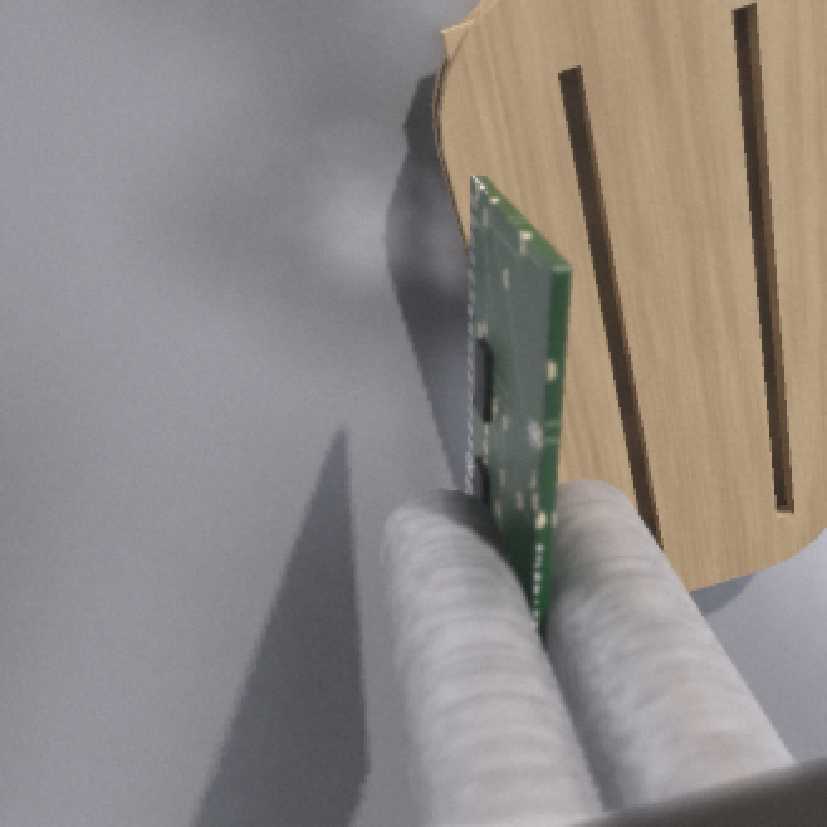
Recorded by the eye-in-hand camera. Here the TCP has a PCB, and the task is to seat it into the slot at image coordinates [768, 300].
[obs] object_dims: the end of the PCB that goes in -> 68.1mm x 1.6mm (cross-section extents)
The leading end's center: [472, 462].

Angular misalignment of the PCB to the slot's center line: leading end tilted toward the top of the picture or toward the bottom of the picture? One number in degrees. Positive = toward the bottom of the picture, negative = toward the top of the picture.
0
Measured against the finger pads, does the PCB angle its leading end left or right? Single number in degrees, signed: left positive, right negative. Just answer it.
1
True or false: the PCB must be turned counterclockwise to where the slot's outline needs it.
True
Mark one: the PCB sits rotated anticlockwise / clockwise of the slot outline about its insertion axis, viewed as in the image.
clockwise
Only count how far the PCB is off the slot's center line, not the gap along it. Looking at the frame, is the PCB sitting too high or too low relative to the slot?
Too low
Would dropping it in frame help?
No
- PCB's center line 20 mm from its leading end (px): [505, 542]
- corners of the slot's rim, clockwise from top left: [732, 12], [756, 4], [794, 512], [776, 517]
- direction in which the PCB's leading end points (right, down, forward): [-0.10, -0.56, 0.82]
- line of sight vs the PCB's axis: 28 degrees
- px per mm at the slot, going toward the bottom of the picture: 7.8
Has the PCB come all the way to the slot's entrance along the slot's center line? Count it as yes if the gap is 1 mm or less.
no
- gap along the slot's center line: 12.7 mm
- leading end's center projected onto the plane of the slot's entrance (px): [458, 422]
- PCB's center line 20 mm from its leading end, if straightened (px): [501, 542]
